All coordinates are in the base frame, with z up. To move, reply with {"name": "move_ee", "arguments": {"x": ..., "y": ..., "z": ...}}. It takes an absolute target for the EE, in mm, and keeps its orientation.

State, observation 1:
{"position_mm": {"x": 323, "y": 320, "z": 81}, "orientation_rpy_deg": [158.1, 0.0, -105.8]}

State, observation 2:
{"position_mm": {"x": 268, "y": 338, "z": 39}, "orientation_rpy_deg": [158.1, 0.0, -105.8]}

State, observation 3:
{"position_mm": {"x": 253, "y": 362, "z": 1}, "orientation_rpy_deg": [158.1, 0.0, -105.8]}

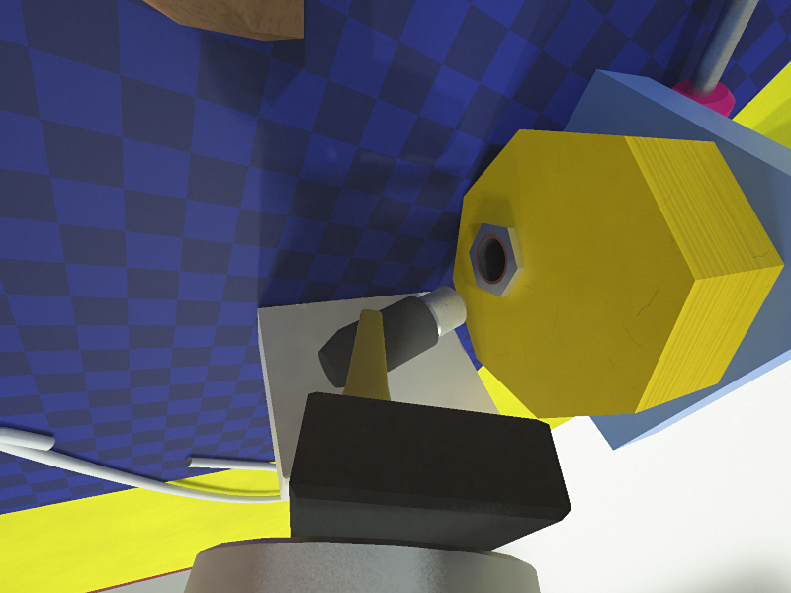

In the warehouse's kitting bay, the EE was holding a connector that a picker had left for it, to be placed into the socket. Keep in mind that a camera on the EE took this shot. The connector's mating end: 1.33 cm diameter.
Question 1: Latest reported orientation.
[158.1, 0.0, -105.8]
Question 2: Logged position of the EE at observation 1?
{"x": 323, "y": 320, "z": 81}
